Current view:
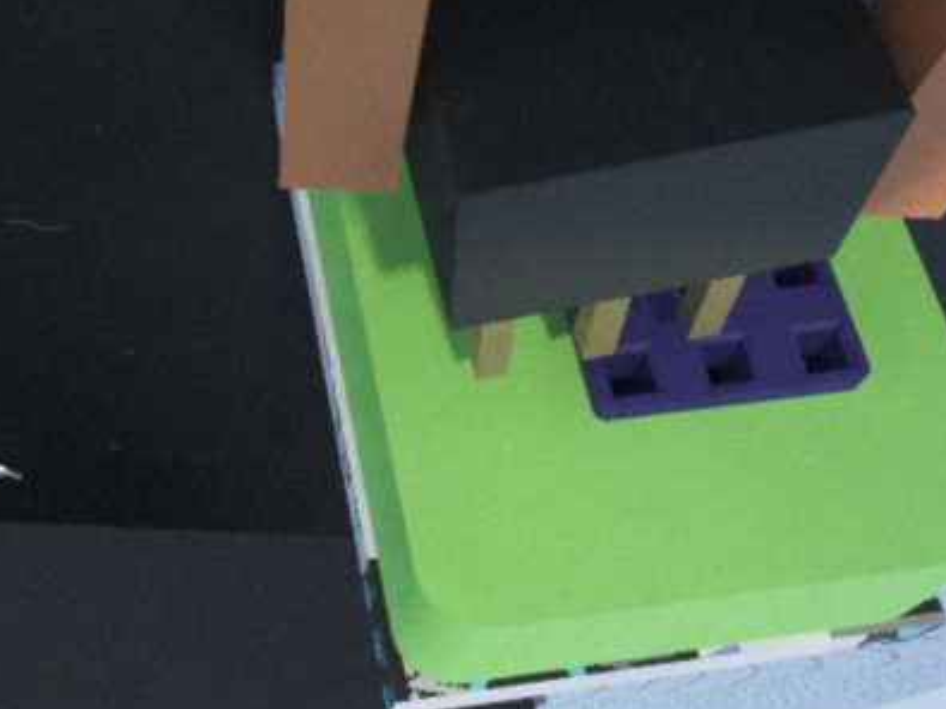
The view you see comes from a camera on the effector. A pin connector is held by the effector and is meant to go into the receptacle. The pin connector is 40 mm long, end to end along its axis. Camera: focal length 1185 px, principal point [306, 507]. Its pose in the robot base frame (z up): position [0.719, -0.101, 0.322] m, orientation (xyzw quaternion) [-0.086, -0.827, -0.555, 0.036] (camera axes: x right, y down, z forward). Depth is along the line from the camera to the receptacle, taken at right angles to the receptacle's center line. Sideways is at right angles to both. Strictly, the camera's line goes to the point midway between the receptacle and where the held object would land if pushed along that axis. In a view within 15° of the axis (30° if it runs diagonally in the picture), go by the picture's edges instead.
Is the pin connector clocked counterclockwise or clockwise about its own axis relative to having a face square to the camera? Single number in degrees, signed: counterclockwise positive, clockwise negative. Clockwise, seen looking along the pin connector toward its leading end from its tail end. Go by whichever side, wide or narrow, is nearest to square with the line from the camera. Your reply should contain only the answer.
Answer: 27
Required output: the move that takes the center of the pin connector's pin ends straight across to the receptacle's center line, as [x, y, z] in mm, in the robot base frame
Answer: [-18.0, 2.7, 0.8]
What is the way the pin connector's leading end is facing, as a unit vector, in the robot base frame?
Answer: [0.03, 1.00, 0.01]
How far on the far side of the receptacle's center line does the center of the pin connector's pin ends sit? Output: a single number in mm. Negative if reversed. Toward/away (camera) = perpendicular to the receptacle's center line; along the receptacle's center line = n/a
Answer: -10.9
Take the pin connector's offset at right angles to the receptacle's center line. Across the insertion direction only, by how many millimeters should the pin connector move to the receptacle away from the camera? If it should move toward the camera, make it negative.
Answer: +10.9 mm
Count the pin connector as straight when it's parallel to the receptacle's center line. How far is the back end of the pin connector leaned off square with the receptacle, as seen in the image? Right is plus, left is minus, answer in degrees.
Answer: -6°
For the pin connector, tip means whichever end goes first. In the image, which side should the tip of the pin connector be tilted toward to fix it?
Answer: Left
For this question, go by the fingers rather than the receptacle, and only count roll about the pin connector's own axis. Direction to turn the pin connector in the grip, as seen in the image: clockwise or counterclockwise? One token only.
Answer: clockwise
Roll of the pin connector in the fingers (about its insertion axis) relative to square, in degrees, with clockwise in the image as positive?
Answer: -11°
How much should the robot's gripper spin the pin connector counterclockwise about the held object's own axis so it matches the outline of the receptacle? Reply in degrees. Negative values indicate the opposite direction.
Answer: -1
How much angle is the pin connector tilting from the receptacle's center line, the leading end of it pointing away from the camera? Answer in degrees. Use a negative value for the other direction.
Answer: 4
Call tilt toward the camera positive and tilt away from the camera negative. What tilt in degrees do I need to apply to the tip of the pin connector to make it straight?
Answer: +4°
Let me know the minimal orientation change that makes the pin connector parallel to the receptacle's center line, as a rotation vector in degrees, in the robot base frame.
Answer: [0, 0, -7]
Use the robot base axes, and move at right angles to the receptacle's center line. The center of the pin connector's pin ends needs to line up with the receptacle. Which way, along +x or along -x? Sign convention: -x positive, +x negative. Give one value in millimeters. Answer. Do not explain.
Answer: 18.0
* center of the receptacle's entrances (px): [714, 315]
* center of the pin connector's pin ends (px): [579, 298]
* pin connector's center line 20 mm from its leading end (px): [606, 188]
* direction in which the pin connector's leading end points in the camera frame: [0.08, 0.38, 0.92]
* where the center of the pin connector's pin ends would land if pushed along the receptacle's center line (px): [566, 326]
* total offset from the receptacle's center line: 18.2 mm
